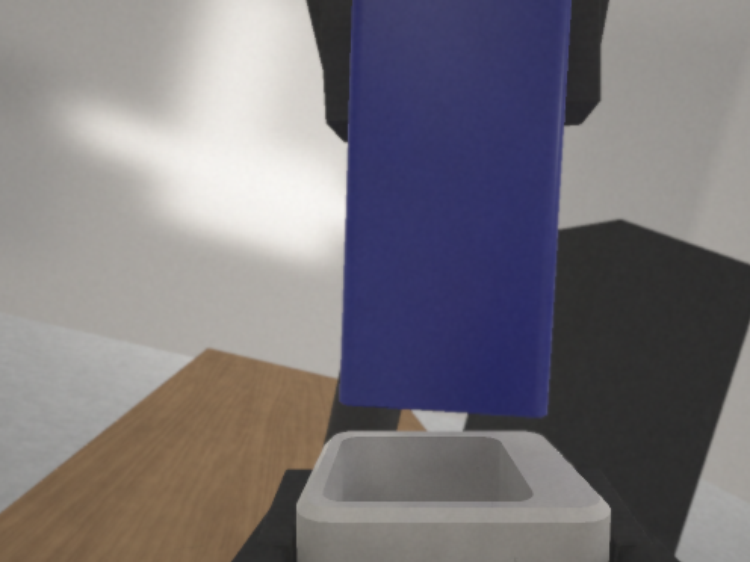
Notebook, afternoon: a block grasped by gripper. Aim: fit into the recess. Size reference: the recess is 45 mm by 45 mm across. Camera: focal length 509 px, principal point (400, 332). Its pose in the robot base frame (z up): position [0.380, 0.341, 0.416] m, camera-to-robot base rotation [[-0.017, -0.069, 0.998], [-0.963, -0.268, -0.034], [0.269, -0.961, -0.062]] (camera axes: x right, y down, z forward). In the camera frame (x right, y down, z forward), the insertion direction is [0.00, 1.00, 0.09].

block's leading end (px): (443, 393)
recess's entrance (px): (423, 463)
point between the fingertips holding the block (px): (459, 124)
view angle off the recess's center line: 70.3°
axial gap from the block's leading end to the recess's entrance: 19.0 mm
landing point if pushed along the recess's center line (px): (443, 472)
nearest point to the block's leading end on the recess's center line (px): (424, 387)
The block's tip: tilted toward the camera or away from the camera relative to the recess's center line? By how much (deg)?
toward, 1.7°
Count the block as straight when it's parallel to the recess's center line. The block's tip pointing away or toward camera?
toward
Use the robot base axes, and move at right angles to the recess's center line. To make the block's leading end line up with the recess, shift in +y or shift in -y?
+y
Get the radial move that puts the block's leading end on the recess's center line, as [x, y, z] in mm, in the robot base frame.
[6.2, 4.1, -1.0]
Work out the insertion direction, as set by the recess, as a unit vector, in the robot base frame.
[0.02, -0.27, -0.96]
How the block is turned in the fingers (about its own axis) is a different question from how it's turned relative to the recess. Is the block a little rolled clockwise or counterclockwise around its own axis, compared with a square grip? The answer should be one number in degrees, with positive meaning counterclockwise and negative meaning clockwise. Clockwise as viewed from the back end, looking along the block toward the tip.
0.1
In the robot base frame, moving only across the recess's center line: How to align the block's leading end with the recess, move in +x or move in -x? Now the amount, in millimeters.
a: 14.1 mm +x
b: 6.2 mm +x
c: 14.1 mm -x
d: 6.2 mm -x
b
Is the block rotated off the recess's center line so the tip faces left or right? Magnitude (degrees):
left, 2.1°
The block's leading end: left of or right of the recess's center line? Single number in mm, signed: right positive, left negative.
4.7
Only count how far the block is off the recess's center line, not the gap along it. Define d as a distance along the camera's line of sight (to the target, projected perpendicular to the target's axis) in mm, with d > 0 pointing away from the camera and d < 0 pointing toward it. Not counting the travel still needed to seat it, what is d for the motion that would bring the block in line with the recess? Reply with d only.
5.8
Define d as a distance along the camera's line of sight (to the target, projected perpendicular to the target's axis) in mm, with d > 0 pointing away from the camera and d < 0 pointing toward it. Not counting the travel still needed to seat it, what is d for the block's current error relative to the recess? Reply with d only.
-5.8
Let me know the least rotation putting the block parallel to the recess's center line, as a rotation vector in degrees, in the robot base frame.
[-2, -2, 0]
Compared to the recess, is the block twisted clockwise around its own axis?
yes
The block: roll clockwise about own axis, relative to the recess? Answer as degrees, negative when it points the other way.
6.9
